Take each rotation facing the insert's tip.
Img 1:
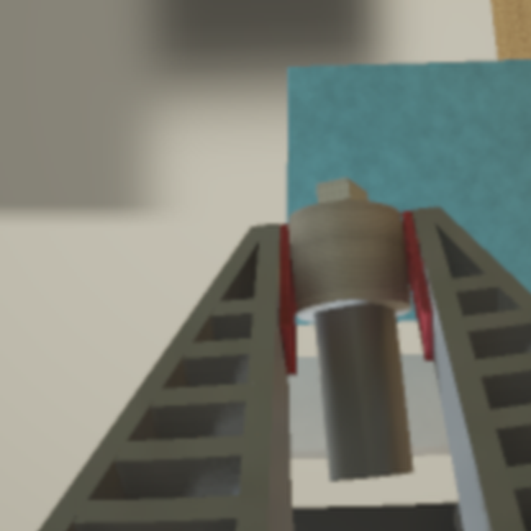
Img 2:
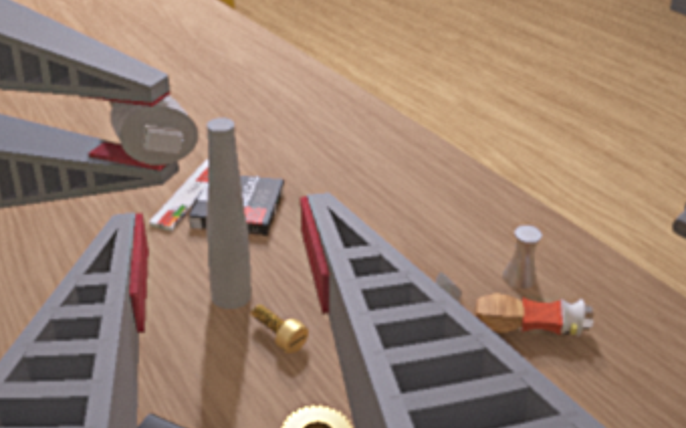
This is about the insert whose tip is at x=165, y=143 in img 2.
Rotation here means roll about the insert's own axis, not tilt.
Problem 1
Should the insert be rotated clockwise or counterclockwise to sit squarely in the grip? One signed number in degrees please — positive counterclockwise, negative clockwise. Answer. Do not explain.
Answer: 19

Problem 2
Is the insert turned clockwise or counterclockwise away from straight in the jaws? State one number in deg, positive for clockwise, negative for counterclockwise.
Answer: 19
